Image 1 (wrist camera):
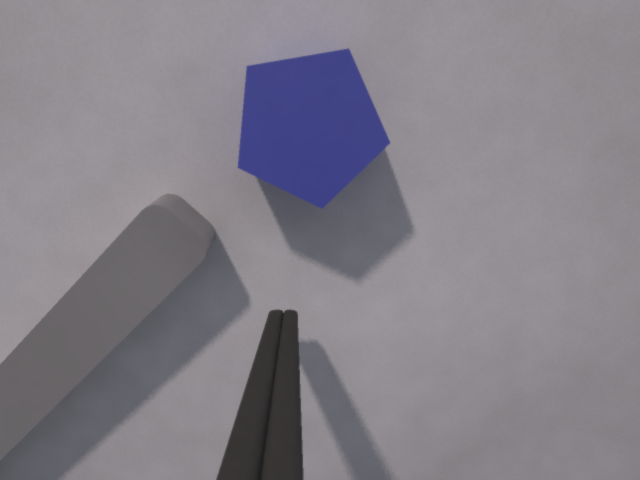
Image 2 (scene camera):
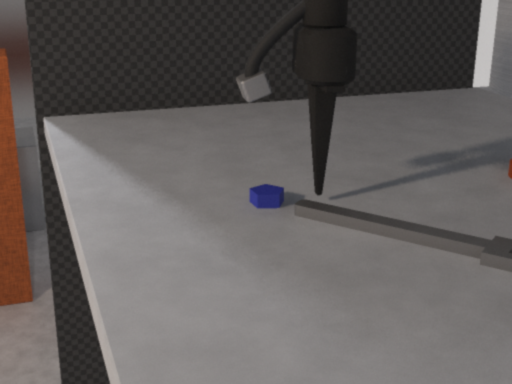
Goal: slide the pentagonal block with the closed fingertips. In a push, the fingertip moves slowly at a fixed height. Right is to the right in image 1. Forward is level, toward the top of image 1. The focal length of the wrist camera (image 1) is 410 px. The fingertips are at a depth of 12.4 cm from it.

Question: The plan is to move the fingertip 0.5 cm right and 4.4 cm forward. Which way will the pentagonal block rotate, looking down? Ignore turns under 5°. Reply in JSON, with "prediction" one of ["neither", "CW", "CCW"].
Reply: {"prediction": "neither"}

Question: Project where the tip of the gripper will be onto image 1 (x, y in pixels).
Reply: (296, 172)

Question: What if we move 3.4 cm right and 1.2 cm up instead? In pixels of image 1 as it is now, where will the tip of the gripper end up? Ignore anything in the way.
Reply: (403, 339)
